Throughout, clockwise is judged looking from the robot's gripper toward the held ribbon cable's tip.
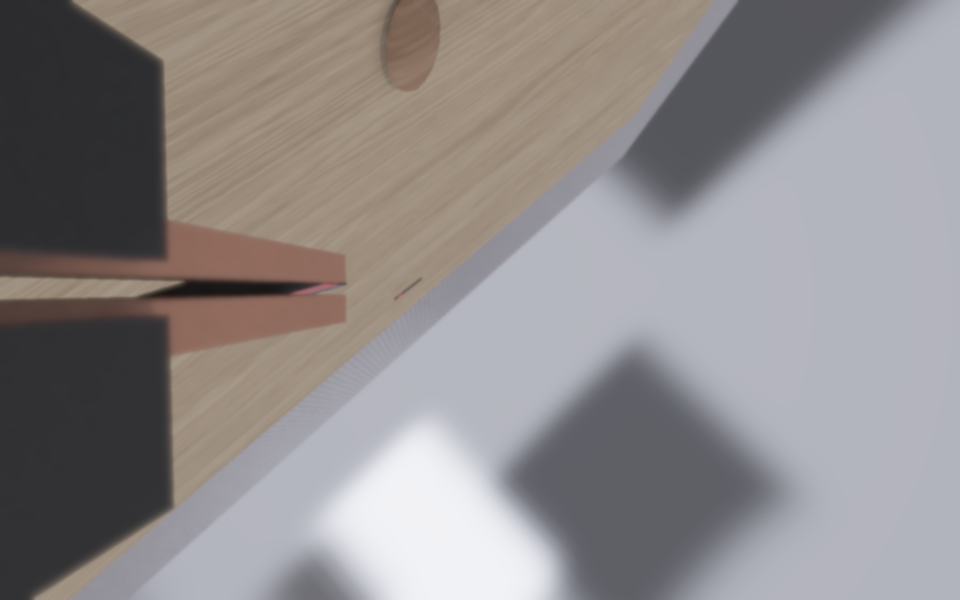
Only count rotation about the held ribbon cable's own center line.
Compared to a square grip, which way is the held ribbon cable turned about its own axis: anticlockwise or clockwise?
Anticlockwise
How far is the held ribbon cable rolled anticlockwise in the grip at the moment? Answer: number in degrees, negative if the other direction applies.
15.4
